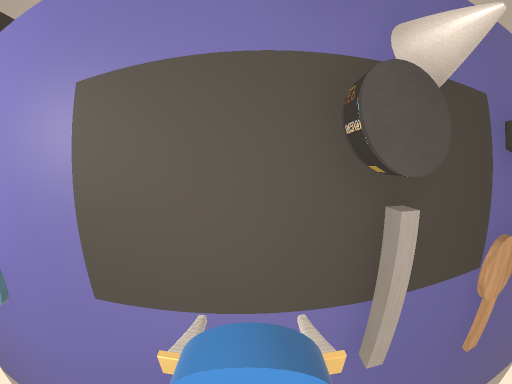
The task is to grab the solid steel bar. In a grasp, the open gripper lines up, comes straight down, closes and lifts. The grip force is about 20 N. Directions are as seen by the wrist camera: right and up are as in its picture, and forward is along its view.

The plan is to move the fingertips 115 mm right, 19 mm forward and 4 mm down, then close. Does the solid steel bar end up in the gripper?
Yes

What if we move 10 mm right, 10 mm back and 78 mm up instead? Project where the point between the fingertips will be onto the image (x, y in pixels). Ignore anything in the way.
[267, 219]

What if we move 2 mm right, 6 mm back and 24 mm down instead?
[254, 348]
